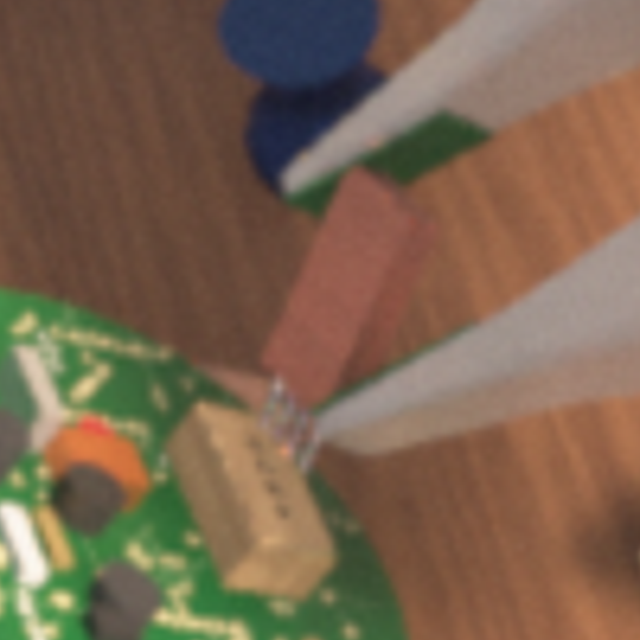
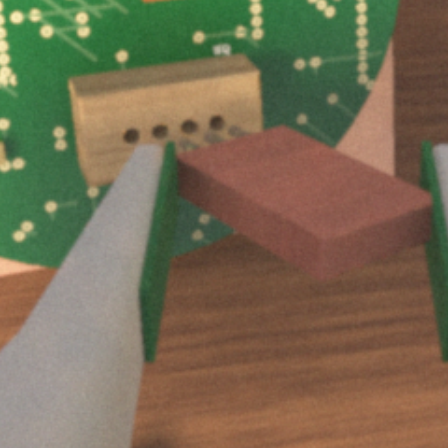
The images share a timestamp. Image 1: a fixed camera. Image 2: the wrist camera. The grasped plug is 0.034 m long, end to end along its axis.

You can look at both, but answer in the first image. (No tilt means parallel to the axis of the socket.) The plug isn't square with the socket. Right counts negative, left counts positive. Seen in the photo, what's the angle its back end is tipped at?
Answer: 12.9°
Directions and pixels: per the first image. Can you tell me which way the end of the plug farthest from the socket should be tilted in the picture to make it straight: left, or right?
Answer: Right
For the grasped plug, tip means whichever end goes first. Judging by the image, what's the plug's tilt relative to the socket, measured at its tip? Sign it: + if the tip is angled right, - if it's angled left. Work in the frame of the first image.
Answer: 12.9°
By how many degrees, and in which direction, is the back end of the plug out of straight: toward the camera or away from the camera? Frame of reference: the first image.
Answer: 14.2°, away from the camera
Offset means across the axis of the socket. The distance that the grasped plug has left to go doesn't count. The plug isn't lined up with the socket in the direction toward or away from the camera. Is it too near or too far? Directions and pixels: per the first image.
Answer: Too far
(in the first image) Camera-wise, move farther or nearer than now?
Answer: Nearer
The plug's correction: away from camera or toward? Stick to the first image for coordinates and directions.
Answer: Toward the camera.
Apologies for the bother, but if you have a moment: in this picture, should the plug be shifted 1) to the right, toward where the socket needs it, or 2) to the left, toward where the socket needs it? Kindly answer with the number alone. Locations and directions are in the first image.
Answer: 1
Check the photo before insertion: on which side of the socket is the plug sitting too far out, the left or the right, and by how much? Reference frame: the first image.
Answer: The left, 1.0 mm
